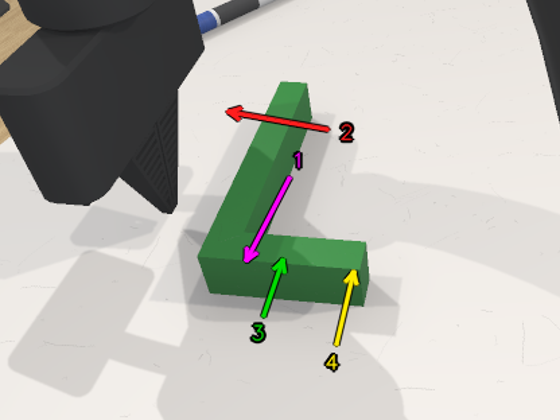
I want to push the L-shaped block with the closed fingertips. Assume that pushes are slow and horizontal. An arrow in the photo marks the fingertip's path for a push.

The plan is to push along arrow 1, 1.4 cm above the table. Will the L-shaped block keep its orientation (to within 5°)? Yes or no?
Yes
